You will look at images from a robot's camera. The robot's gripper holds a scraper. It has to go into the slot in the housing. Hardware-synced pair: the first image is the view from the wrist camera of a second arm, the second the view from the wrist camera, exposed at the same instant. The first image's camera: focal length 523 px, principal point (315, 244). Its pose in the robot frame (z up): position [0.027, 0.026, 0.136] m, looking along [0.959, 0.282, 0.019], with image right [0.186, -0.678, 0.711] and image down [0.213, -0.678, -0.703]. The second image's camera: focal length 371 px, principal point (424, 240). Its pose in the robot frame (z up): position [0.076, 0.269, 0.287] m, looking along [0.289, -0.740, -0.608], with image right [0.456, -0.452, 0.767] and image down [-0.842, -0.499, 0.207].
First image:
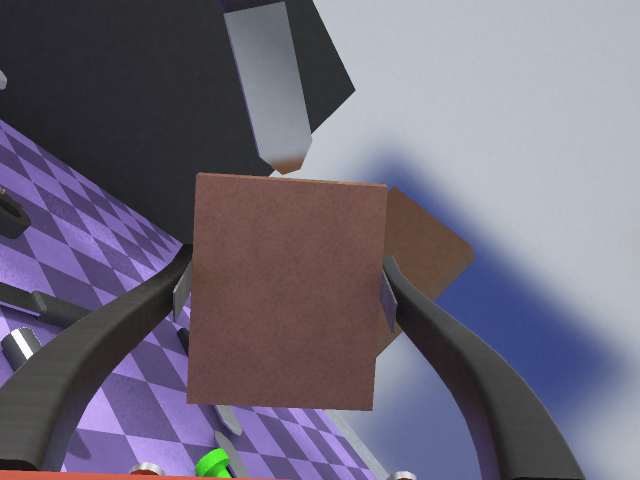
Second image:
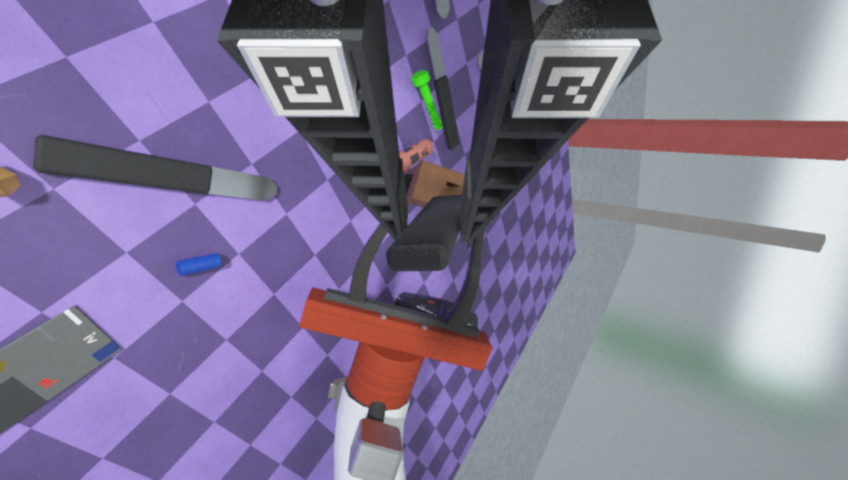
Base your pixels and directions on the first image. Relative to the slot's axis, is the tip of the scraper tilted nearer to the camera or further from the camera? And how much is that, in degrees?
further, 20°
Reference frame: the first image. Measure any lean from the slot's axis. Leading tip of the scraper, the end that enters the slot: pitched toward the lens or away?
Away
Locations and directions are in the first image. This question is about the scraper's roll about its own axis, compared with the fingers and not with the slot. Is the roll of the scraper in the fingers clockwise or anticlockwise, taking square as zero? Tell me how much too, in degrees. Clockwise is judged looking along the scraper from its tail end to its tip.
anticlockwise, 6°
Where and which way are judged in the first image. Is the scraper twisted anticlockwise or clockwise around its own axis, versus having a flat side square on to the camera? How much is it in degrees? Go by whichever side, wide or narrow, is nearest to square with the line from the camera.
anticlockwise, 21°
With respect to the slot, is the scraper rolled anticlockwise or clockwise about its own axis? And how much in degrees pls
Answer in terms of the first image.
anticlockwise, 23°
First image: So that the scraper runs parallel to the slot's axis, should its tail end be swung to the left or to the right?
right
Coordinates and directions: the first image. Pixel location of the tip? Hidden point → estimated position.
(291, 171)
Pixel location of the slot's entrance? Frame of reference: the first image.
(296, 180)
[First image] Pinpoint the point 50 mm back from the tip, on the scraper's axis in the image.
(254, 9)
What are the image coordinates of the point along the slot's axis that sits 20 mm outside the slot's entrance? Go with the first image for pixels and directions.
(299, 119)
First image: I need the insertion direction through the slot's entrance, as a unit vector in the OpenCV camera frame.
[-0.06, 1.00, 0.07]
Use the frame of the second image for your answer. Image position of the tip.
(459, 186)
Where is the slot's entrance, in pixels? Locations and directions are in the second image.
(460, 188)
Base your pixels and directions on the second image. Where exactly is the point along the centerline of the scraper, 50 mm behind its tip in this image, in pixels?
(449, 202)
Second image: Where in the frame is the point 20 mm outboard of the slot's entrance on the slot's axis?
(469, 186)
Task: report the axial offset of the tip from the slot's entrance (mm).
2.8 mm
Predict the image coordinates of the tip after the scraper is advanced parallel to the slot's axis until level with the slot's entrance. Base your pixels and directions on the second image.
(458, 187)
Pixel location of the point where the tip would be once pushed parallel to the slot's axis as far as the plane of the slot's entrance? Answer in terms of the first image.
(290, 180)
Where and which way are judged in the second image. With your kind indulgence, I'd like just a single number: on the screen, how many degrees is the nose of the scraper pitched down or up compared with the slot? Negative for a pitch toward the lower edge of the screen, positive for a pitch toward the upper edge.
+8°
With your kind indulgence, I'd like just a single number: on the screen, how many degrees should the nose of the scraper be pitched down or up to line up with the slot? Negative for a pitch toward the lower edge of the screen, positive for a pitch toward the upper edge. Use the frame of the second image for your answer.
-8°
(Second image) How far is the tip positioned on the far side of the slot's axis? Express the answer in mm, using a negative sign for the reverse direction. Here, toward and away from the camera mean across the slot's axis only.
-1.6
